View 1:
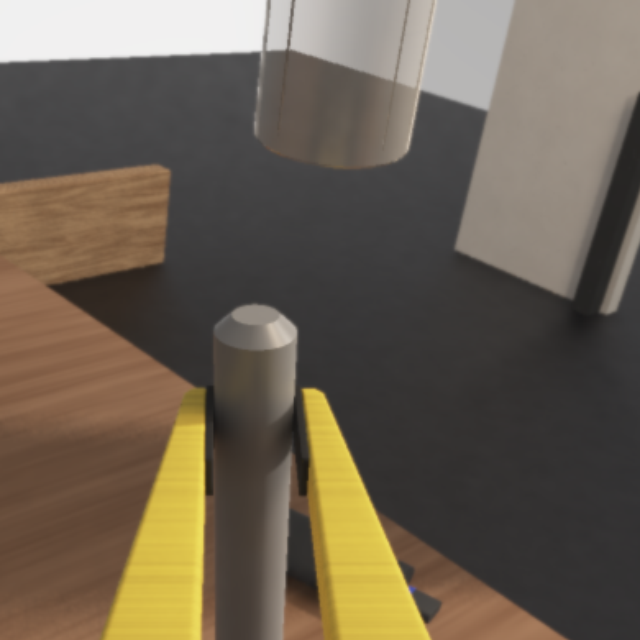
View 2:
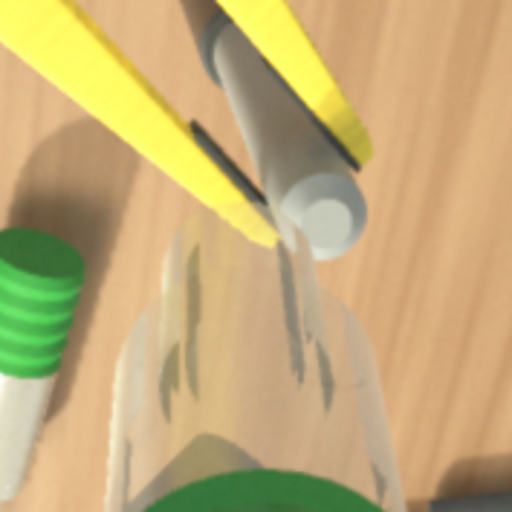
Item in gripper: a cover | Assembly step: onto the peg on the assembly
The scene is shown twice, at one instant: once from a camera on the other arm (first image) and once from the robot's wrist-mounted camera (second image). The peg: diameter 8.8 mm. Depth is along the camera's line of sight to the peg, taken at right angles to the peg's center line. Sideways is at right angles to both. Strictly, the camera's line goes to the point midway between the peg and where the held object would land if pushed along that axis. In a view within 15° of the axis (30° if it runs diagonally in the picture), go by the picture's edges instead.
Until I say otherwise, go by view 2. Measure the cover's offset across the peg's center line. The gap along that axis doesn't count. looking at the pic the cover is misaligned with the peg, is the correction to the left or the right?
to the right
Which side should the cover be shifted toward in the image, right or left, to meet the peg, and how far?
Right, 8.9 mm
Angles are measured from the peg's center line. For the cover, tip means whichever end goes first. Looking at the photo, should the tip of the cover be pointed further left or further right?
It should be pointed further left.
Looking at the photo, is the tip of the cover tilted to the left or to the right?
To the right.
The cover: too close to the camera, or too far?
Too close
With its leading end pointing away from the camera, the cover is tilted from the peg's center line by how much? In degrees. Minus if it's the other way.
2
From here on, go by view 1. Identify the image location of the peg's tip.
[255, 314]
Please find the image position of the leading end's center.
[330, 141]
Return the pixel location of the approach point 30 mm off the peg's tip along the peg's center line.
[262, 3]
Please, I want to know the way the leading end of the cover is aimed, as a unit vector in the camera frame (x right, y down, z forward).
[-0.08, 0.80, 0.59]
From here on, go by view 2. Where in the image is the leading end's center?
[239, 274]
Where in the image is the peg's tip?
[326, 224]
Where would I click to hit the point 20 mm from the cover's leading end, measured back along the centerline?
[245, 378]
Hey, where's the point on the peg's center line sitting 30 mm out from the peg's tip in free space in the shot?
[386, 359]
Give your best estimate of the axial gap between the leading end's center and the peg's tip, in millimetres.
20.9
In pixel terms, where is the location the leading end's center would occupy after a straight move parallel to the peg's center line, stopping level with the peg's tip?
[211, 187]
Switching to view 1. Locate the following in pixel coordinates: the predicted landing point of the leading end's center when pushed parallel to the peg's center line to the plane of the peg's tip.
[317, 362]
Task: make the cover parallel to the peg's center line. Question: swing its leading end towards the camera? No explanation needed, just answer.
Yes
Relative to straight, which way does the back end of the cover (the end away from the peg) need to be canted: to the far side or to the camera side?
Far side
